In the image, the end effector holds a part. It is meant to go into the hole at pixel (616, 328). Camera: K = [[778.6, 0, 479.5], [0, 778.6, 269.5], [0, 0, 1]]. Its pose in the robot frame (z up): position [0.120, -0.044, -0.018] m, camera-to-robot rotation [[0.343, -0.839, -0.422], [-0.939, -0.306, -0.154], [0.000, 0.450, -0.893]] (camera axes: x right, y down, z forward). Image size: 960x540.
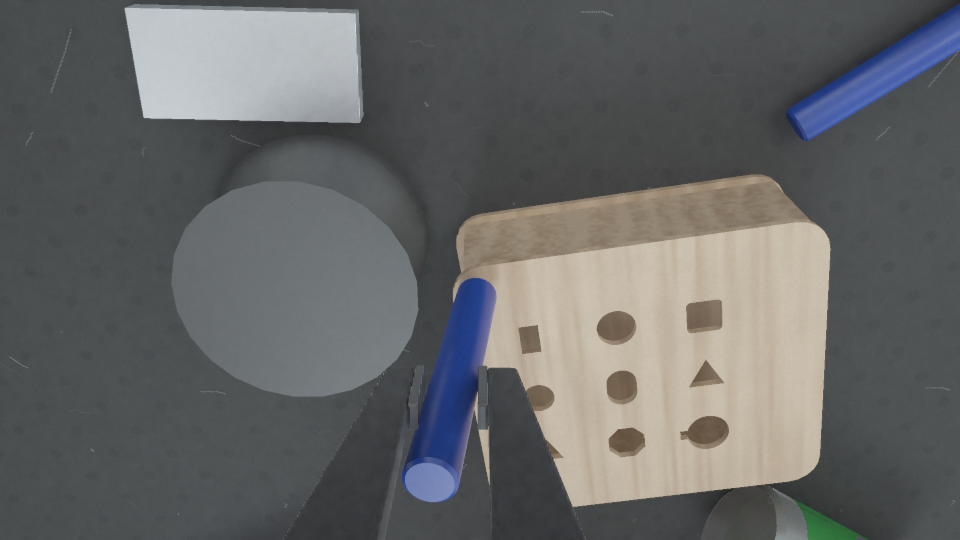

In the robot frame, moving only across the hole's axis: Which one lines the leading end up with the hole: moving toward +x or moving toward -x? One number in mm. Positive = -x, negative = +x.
-1.5
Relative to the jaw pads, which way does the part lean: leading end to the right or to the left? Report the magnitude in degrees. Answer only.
Right, 7 degrees
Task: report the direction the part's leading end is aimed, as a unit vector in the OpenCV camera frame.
[0.12, -0.44, 0.89]
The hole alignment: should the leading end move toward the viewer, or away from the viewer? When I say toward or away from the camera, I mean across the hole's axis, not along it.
Away
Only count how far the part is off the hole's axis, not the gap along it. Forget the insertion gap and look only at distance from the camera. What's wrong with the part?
Too close to the camera.
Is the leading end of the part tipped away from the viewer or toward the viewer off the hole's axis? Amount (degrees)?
Away, 1 degree
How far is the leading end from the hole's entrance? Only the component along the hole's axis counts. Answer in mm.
2.9 mm
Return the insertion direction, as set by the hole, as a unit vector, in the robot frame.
[0.00, 0.00, -1.00]
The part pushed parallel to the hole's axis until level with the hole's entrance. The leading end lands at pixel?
(477, 288)
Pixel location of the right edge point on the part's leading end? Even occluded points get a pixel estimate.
(494, 292)
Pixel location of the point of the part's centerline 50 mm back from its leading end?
(445, 419)
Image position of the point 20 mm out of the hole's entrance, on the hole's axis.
(629, 372)
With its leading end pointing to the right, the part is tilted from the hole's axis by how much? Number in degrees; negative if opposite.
7
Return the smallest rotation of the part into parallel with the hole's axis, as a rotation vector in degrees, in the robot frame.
[6, 2, 0]
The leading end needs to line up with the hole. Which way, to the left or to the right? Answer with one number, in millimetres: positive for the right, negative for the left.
33.1
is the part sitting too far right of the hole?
no
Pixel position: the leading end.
(477, 294)
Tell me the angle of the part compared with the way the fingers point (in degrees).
14 degrees
